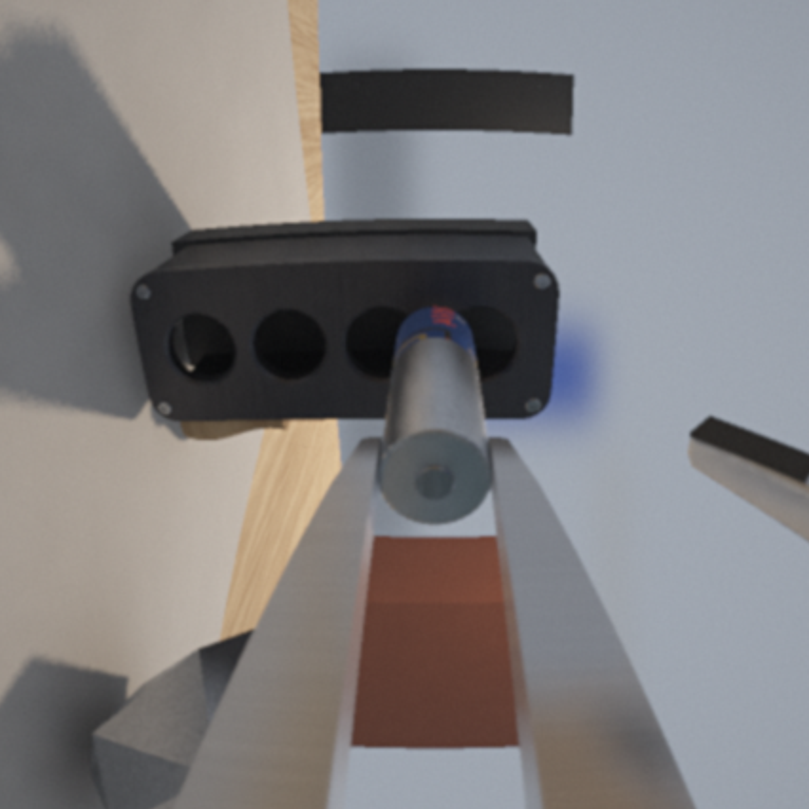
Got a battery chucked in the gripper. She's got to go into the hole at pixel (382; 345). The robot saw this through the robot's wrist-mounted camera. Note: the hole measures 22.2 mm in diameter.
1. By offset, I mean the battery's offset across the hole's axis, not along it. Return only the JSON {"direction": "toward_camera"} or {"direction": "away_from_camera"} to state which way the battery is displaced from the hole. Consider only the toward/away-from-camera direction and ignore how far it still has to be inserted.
{"direction": "toward_camera"}
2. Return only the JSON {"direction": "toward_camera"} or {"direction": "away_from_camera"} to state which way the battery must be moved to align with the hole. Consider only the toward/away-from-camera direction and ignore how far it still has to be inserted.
{"direction": "away_from_camera"}
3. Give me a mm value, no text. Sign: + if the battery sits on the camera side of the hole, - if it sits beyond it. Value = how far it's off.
4.6
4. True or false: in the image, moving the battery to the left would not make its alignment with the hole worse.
True
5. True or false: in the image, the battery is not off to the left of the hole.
True
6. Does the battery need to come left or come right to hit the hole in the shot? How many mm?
Left, 14.7 mm
